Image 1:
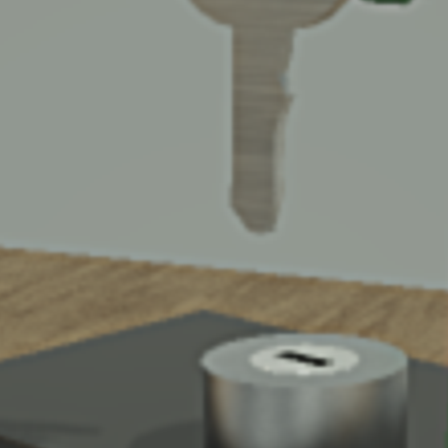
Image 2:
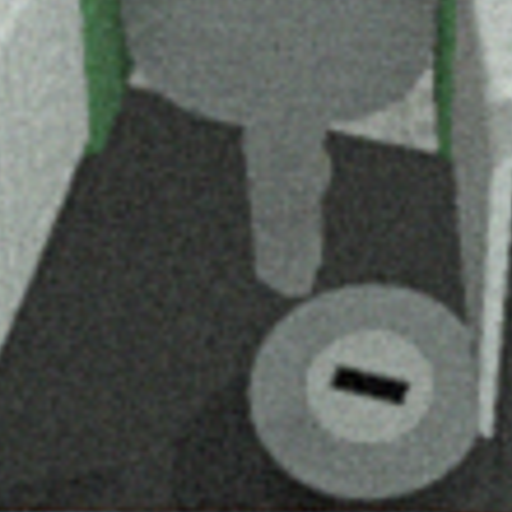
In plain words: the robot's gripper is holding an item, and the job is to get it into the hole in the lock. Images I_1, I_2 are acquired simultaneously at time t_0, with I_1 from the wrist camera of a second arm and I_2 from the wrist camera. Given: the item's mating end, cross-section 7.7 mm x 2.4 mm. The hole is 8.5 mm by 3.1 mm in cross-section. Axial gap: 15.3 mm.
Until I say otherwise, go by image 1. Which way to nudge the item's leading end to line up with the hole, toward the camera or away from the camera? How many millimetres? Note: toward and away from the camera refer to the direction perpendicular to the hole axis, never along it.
toward, 5.5 mm
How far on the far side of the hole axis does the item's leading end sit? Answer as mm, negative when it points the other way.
5.5
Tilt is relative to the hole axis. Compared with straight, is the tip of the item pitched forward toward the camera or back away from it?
The tip is pitched forward toward the camera.
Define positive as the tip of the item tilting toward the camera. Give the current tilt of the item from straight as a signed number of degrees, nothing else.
2
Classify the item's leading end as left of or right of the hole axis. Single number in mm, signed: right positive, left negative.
-5.2
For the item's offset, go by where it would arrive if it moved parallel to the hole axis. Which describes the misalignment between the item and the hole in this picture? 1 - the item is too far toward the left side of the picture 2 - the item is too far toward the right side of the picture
1
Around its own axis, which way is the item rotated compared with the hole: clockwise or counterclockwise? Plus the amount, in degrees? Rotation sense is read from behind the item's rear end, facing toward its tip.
counterclockwise, 16 deg
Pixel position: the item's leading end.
(261, 232)
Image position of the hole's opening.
(304, 359)
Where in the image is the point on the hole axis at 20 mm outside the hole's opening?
(303, 203)
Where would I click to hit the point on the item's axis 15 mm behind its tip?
(263, 113)
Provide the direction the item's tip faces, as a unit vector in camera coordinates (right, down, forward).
[-0.01, 0.97, 0.25]
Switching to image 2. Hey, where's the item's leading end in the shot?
(297, 285)
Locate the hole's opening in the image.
(369, 385)
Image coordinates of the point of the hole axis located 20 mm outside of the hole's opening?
(367, 277)
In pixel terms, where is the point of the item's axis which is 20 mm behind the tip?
(289, 153)
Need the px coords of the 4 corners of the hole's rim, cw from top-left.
(337, 363), (411, 382), (403, 407), (328, 388)
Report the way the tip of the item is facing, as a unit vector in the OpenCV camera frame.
[-0.02, 0.75, 0.66]
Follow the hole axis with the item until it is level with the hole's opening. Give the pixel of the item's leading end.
(304, 366)
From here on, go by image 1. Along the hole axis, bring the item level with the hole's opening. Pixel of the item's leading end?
(263, 348)
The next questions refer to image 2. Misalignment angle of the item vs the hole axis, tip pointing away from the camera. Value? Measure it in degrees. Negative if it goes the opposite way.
-2
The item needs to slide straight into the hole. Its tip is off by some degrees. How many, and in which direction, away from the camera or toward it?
2 degrees, toward the camera.
